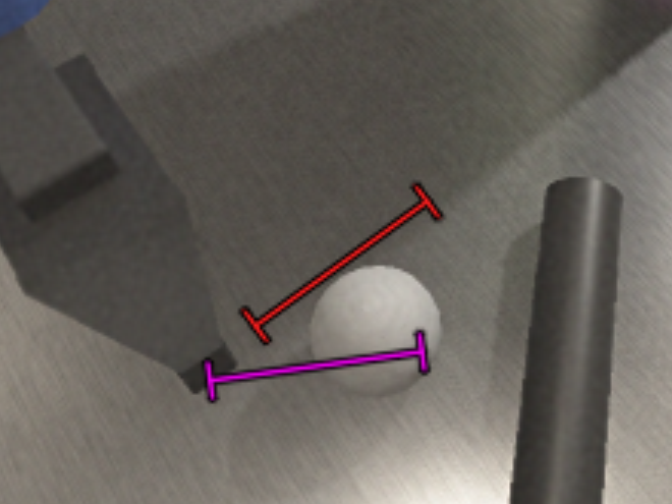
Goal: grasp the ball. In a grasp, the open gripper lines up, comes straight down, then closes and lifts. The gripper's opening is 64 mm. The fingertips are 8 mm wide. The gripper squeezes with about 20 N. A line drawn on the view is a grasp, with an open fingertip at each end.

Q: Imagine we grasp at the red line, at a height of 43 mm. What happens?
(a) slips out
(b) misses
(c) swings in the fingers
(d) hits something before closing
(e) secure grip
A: b
